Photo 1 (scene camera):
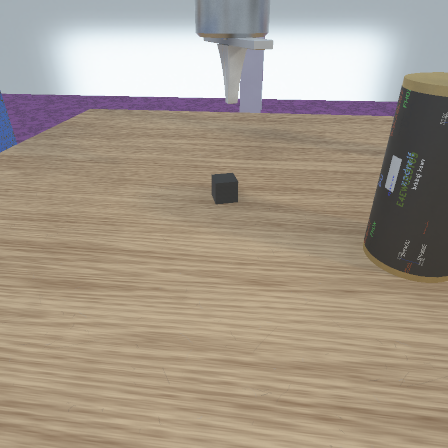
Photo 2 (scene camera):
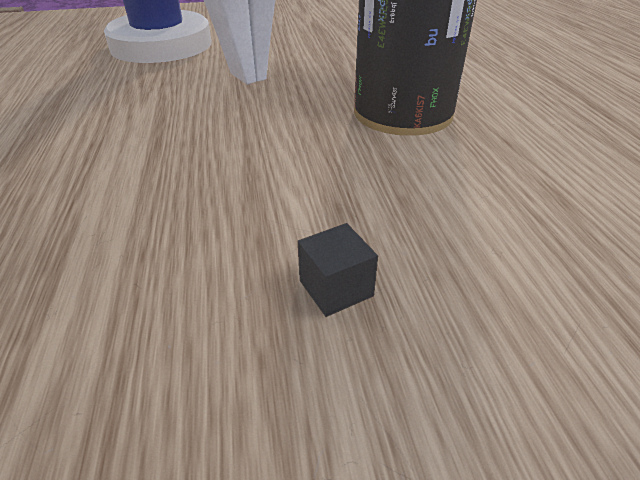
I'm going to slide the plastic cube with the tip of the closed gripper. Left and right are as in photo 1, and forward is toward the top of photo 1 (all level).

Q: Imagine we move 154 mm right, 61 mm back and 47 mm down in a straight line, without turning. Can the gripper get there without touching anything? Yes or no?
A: No
